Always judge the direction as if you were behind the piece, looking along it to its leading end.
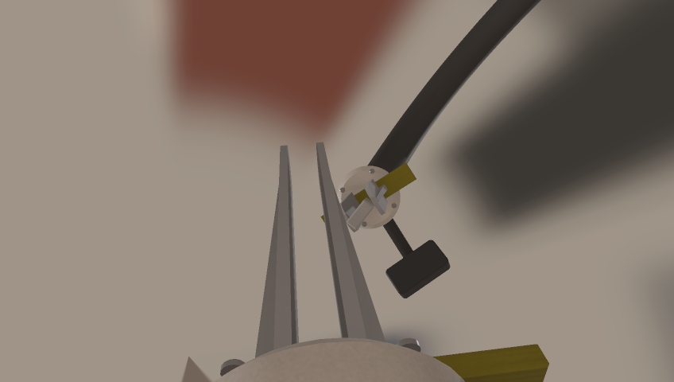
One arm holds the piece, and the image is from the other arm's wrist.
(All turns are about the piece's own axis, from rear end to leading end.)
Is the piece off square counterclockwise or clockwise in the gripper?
clockwise
